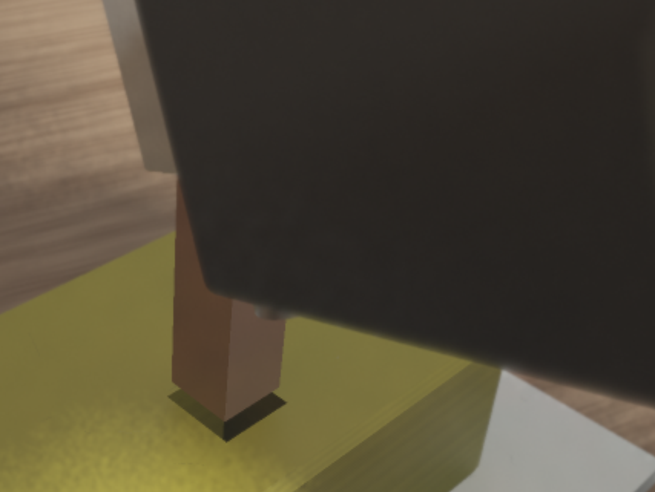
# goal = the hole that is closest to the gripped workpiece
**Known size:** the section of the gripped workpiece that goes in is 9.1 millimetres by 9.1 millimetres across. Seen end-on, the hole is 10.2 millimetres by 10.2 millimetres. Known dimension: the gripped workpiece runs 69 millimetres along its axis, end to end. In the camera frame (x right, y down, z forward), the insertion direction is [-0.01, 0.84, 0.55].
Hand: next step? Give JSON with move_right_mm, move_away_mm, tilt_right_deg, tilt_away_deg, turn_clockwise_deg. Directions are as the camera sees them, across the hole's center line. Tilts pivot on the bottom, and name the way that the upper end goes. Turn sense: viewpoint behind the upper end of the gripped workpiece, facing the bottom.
{"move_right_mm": 0.3, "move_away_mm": -0.4, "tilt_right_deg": 0, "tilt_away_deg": 0, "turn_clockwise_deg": 0}
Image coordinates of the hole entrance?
x=227, y=399
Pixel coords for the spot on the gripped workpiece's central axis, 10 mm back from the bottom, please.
x=229, y=321
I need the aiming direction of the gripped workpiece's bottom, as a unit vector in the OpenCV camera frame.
[-0.01, 0.84, 0.55]
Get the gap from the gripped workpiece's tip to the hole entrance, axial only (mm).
2
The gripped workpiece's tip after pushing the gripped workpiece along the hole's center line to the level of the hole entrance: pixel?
x=224, y=397
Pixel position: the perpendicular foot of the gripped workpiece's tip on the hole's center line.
x=227, y=390
